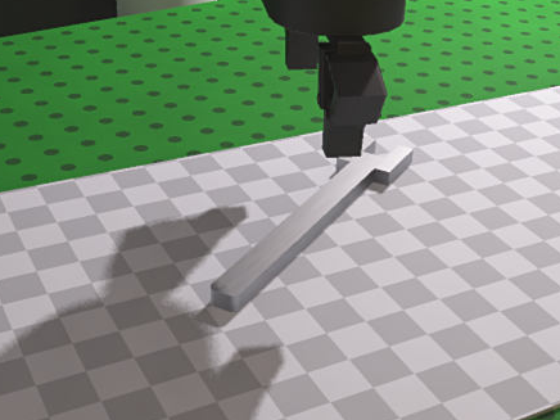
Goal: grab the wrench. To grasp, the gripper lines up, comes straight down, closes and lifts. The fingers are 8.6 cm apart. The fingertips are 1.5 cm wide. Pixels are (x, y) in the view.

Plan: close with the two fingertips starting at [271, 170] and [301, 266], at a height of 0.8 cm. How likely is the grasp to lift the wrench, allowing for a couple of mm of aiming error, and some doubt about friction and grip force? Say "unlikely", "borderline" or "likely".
borderline
